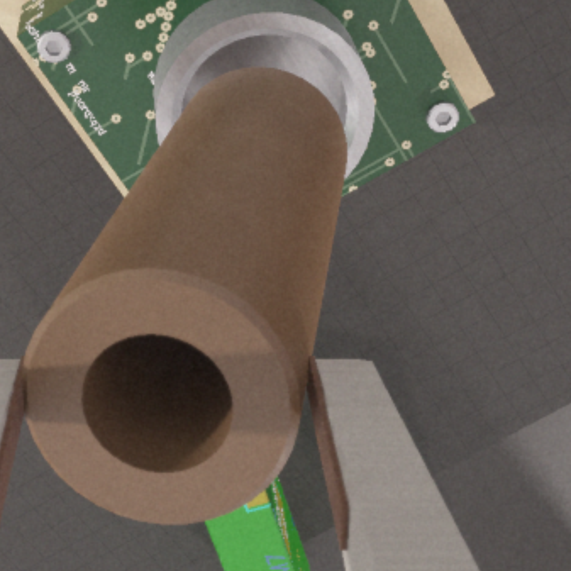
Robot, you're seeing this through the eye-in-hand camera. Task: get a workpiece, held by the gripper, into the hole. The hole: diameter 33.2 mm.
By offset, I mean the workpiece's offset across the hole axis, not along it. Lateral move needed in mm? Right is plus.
2.6 mm

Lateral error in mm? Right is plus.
-2.6 mm

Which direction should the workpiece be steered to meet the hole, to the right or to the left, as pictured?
It should be steered to the right.

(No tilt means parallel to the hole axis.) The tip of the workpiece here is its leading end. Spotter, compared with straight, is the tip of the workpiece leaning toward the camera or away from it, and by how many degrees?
Away from the camera, 12°

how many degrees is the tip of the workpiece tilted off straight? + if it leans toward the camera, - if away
-12°

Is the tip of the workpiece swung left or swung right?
It's swung right.
